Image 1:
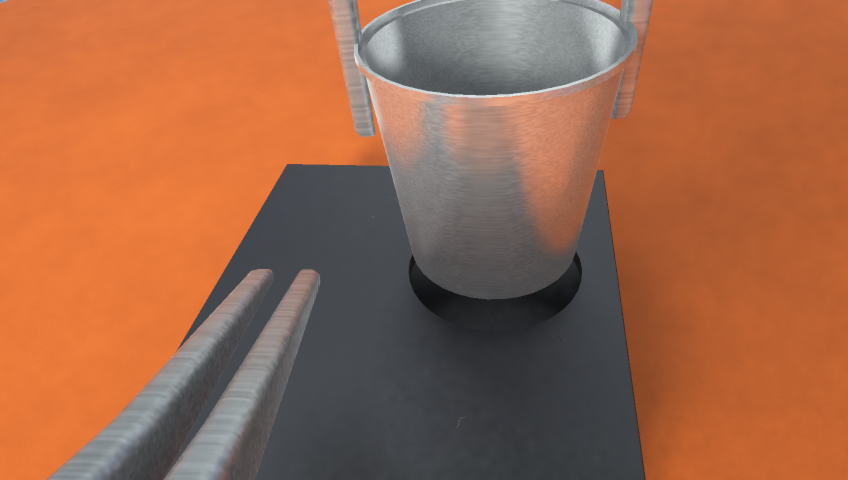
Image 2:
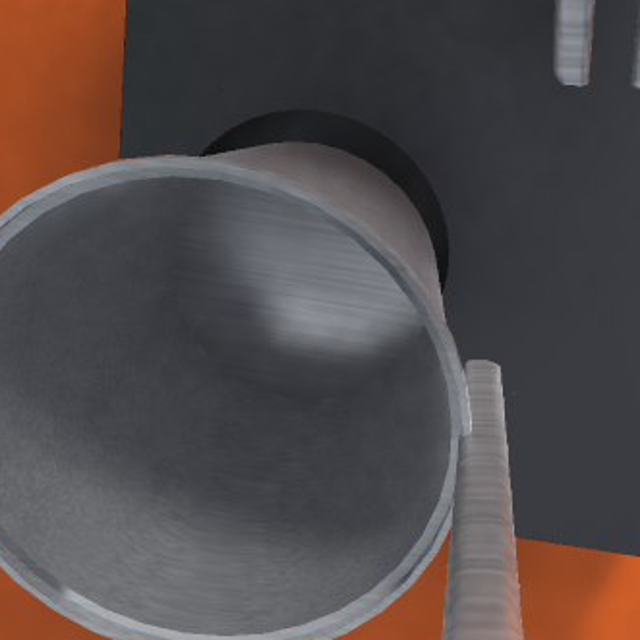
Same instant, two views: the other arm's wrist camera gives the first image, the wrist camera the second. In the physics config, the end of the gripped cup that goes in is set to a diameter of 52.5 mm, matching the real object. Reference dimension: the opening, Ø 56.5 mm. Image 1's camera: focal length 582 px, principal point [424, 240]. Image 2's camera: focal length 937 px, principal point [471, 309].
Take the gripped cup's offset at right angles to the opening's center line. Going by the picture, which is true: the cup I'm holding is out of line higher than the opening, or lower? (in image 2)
lower

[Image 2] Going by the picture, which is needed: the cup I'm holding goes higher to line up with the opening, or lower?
higher
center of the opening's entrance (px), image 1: [493, 265]
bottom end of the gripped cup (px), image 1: [492, 240]
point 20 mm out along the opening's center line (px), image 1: [493, 217]
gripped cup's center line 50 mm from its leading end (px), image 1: [491, 99]
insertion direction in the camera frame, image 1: [0.08, 0.76, 0.65]
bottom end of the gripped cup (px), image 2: [302, 277]
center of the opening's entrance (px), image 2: [309, 251]
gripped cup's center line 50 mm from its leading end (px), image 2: [234, 377]
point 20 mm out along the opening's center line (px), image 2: [288, 280]
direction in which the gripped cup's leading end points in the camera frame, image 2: [0.03, -0.32, 0.95]
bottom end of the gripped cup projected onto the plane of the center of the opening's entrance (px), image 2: [310, 265]
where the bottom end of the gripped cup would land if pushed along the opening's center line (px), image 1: [492, 259]
